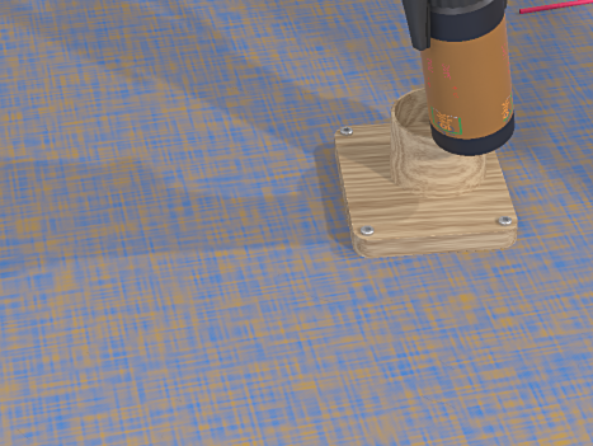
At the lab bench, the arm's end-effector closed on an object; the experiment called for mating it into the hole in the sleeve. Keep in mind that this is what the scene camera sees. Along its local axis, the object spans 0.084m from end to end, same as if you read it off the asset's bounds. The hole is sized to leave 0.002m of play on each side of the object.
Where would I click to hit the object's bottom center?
[473, 131]

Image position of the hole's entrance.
[440, 112]

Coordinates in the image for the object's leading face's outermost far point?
[473, 107]

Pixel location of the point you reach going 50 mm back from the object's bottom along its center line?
[461, 30]

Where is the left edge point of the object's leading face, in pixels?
[436, 133]

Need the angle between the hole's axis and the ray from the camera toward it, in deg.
57 deg

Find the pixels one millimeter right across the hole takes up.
2.5

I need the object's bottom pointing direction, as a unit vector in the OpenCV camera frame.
[0.13, 0.69, 0.72]

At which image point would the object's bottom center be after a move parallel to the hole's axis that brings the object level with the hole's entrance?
[472, 140]

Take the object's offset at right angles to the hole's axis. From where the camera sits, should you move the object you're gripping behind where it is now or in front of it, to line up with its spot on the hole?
Behind

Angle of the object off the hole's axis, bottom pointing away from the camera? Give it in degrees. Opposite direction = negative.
8

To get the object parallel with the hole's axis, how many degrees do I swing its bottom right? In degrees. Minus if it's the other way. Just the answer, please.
-7
